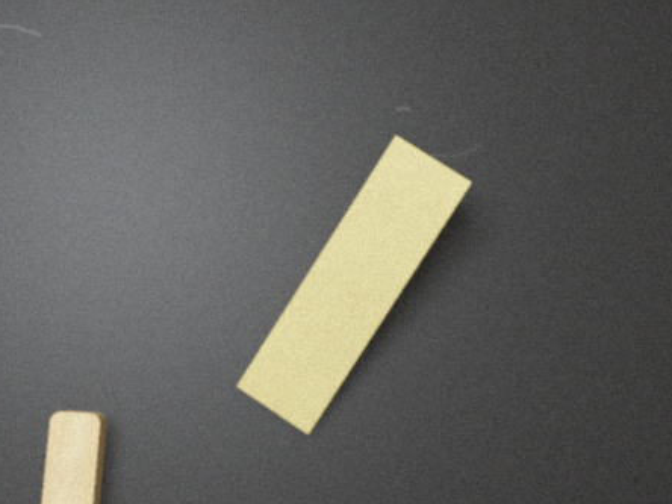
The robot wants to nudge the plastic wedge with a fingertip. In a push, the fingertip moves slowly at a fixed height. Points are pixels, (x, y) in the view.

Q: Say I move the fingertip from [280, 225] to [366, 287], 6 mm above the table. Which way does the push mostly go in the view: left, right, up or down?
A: right

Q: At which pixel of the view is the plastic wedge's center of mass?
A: [371, 254]

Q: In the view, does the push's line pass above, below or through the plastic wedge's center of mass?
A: Below it

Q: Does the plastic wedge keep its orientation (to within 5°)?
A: No.
